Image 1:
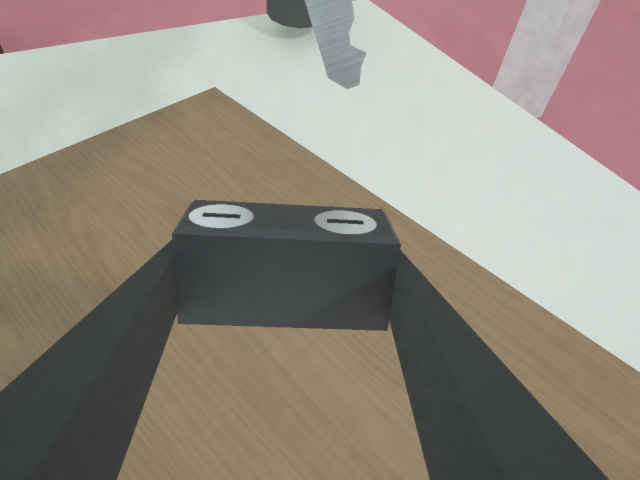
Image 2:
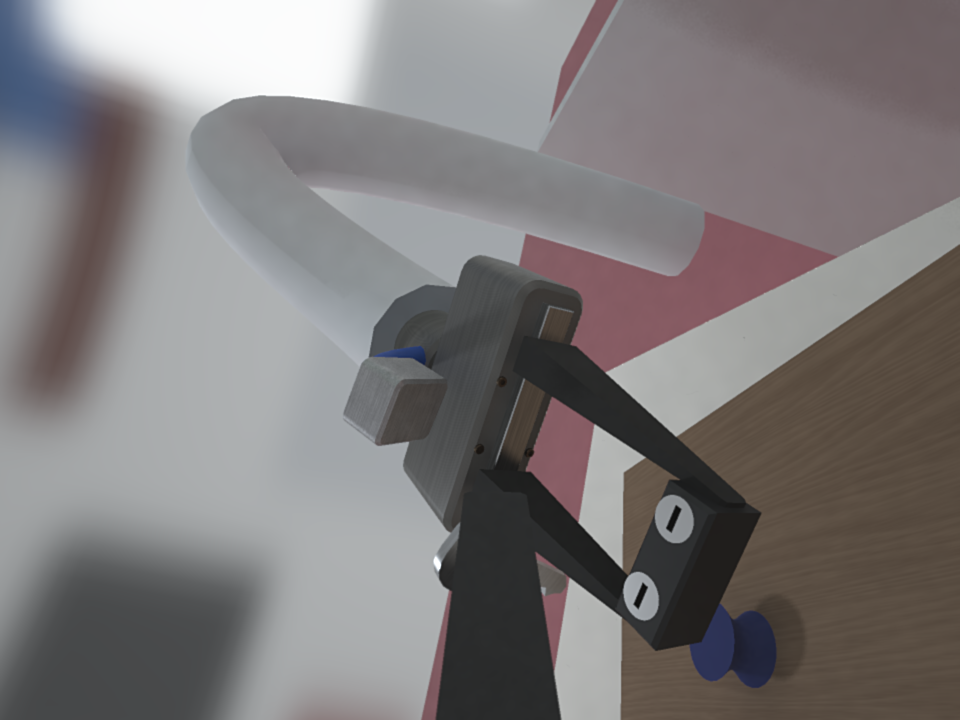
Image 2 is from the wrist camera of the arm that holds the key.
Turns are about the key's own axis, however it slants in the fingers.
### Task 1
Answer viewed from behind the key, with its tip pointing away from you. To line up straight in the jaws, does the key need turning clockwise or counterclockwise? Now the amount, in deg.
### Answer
2° clockwise
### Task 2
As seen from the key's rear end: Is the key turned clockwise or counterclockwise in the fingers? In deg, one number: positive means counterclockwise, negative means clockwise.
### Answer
+2
